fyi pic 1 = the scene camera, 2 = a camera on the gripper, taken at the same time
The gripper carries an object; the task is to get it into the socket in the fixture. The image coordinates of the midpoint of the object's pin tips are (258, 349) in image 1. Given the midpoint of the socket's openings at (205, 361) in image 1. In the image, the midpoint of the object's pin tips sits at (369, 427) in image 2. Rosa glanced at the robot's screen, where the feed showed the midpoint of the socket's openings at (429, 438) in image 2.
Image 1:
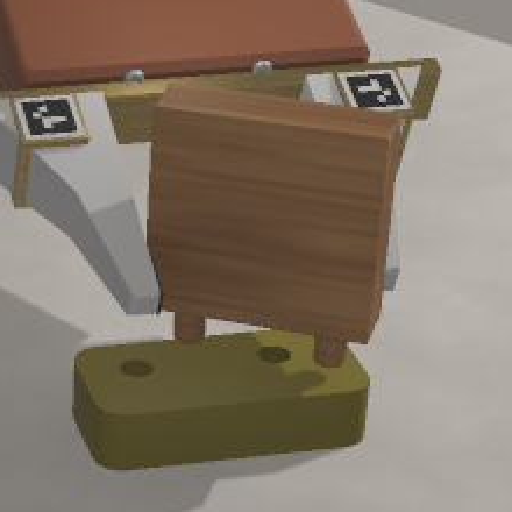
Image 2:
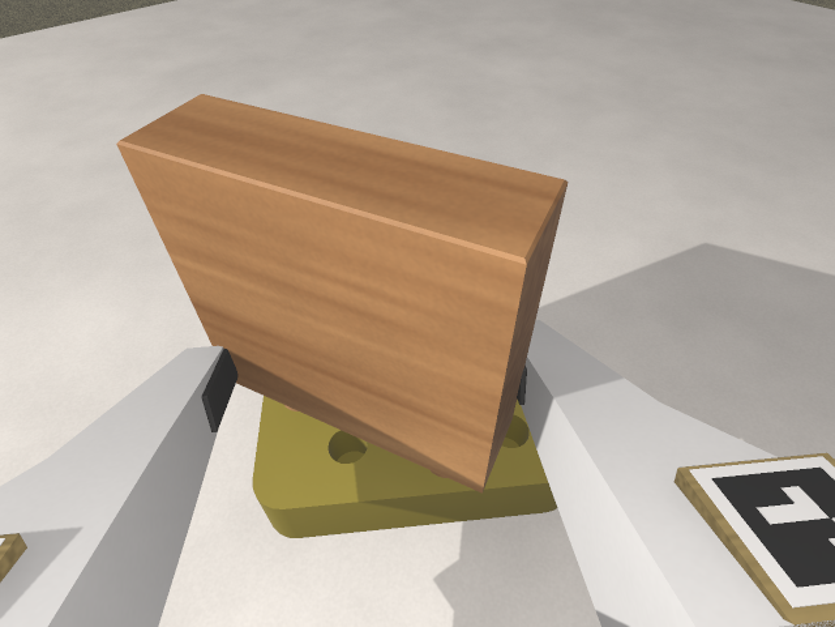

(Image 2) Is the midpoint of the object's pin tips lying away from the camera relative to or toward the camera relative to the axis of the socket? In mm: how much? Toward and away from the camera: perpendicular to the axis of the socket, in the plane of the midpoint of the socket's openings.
away, 1.9 mm
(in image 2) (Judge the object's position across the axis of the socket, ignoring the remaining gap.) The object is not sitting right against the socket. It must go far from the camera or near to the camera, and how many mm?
Near to the camera, by 1.9 mm.
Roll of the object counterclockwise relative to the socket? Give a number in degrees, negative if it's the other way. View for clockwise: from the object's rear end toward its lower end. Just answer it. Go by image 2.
-31.3
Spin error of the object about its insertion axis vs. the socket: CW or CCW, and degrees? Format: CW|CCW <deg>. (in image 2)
CW 31.3
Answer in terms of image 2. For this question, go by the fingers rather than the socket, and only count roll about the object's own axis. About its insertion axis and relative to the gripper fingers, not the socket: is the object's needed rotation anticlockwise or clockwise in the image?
anticlockwise
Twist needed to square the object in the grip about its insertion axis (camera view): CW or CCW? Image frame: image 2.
CCW
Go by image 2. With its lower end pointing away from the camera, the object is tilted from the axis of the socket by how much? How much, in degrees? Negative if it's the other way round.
0.0
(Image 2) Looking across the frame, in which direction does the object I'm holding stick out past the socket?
To the left.
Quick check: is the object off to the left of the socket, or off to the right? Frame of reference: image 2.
It's off to the left.
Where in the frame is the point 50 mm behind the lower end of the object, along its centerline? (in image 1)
(273, 163)
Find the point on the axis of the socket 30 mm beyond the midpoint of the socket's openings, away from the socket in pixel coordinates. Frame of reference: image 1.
(212, 252)
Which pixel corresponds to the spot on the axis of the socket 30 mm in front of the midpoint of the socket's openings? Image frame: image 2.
(430, 351)
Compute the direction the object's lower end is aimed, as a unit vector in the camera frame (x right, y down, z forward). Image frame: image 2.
[0.01, 0.69, 0.73]
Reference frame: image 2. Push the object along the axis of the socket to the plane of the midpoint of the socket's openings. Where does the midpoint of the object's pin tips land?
(370, 434)
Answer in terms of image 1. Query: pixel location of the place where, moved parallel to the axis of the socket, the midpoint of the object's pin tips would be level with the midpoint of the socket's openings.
(257, 360)
